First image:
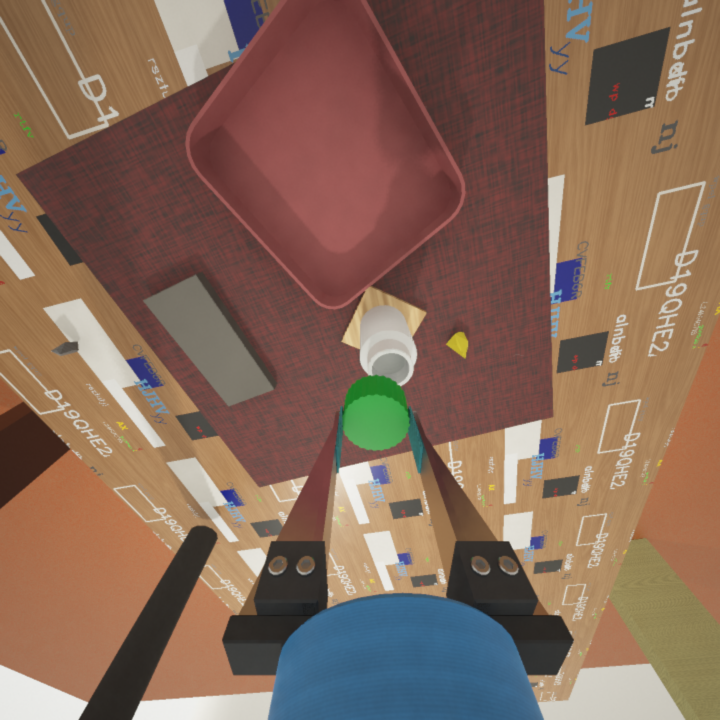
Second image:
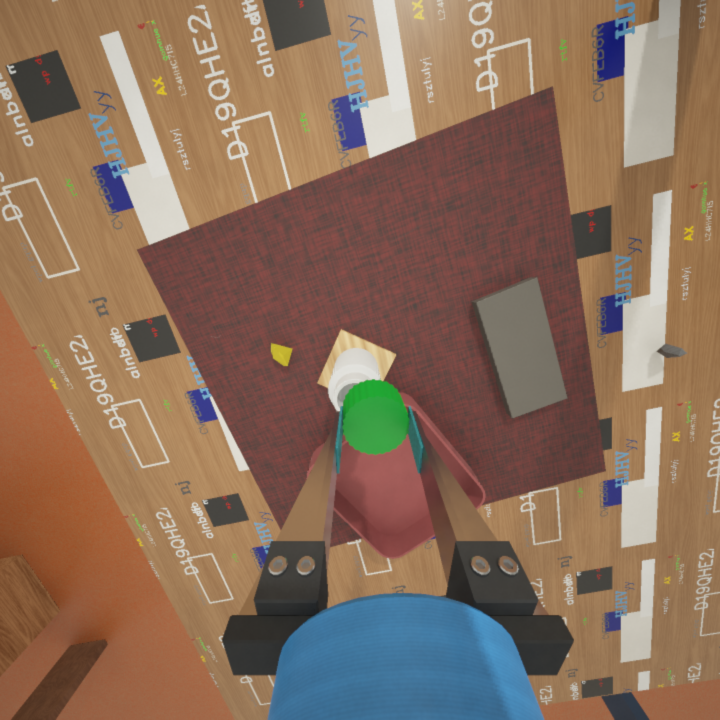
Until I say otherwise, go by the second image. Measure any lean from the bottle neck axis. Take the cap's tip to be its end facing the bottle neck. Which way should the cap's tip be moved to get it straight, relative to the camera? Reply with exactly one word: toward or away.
away
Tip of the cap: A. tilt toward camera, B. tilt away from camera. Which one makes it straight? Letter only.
B
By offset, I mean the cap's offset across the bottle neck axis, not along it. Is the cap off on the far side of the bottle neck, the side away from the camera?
No
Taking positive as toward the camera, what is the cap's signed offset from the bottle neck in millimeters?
+7.3 mm
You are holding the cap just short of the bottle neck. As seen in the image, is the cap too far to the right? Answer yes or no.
Yes
